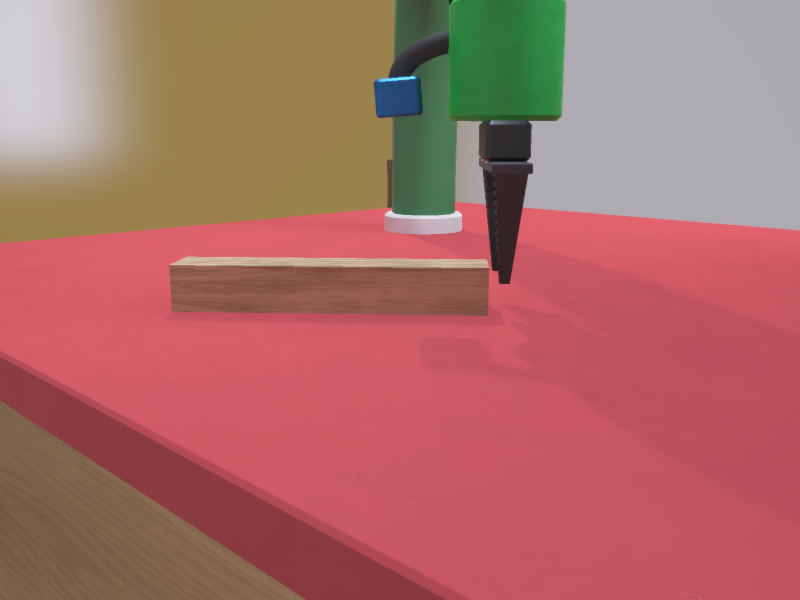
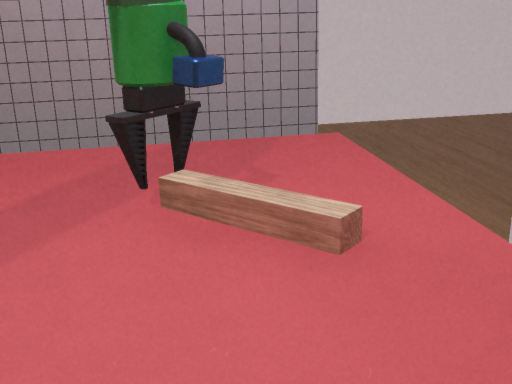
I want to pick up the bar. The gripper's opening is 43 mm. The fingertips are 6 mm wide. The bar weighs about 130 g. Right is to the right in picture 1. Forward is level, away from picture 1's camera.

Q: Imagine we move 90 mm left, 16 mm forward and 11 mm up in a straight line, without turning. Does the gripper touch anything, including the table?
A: Yes.
